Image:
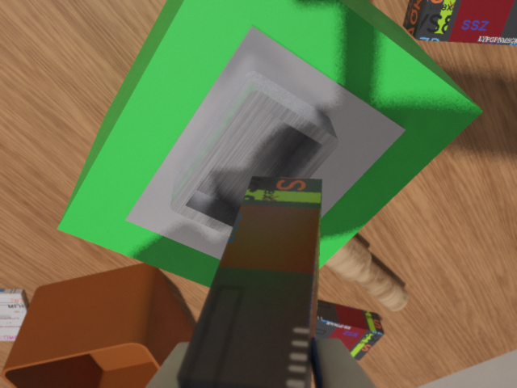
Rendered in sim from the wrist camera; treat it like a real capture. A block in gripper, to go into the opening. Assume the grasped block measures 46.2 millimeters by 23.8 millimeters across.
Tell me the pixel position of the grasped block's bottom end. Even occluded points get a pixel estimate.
(287, 233)
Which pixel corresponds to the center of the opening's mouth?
(251, 176)
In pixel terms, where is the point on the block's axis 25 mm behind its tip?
(279, 277)
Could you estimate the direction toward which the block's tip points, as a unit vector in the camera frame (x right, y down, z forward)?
[0.15, -0.49, 0.86]
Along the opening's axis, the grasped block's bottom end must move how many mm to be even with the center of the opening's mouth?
24.3 mm
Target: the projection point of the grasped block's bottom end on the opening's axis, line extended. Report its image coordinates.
(255, 216)
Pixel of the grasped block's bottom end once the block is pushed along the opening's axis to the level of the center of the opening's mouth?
(280, 192)
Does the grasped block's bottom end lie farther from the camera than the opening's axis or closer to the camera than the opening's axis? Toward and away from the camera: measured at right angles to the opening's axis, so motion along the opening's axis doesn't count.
farther
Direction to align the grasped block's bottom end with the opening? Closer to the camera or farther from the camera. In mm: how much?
9.9 mm closer
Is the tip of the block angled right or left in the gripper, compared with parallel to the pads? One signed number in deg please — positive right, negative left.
+10
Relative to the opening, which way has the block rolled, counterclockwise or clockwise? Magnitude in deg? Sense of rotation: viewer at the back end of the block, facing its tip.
37° counterclockwise
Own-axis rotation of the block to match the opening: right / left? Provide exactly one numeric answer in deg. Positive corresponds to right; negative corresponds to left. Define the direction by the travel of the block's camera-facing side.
+37
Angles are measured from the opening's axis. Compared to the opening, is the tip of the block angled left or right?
Right.
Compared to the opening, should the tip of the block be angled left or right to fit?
Left.
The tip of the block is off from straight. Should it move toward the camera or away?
toward
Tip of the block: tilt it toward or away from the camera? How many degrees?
Toward, 9°
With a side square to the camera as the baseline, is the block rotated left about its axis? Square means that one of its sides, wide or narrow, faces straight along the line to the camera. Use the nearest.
yes
